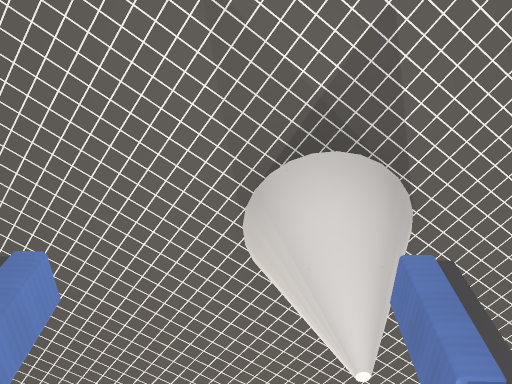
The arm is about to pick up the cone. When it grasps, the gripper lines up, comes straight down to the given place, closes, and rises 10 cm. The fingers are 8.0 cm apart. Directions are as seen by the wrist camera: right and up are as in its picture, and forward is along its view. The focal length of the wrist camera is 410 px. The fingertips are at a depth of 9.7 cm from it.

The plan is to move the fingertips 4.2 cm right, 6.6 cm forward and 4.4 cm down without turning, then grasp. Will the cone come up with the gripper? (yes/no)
no
